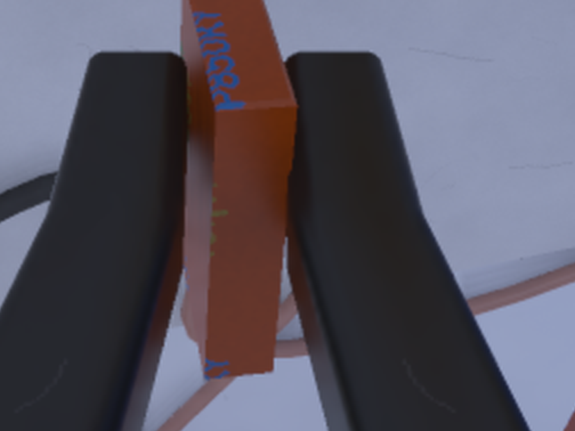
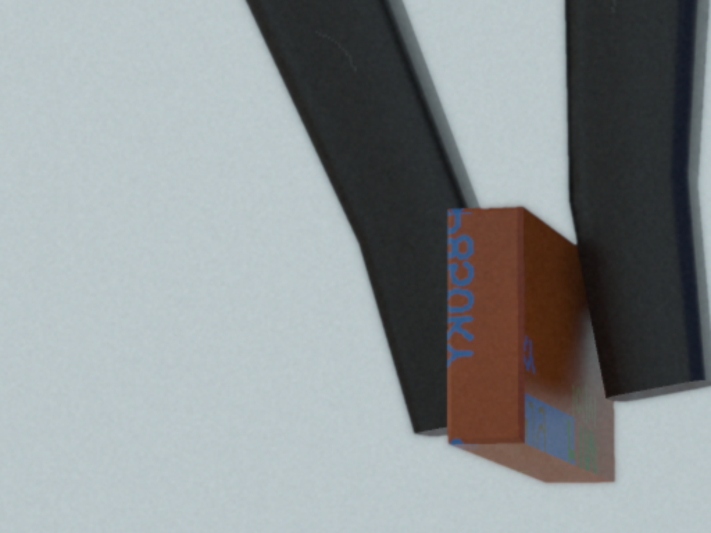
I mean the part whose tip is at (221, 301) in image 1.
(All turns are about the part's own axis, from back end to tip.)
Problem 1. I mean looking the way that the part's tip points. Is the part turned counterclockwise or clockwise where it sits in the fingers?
counterclockwise
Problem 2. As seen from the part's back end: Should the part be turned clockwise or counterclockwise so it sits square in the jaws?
clockwise
